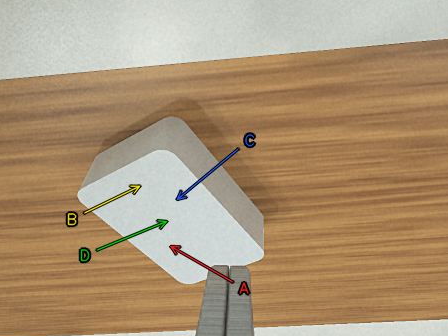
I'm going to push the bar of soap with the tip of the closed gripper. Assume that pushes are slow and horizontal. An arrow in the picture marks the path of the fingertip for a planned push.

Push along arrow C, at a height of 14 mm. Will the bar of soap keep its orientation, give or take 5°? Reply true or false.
false

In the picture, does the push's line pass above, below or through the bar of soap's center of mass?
Above it

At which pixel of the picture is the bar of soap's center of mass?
(181, 209)

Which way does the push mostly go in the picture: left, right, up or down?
left

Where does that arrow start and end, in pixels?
From (238, 149) to (177, 199)
